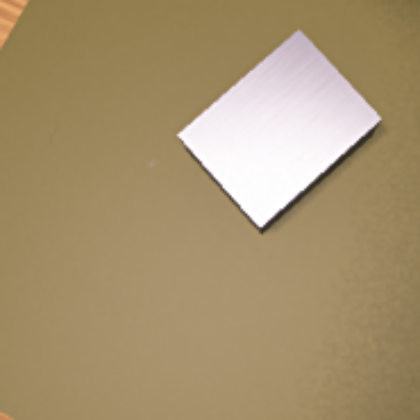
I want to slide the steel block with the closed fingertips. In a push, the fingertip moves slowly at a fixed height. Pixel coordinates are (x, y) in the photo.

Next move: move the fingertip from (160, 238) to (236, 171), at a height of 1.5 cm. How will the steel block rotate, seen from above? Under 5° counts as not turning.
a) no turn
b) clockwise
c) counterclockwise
a
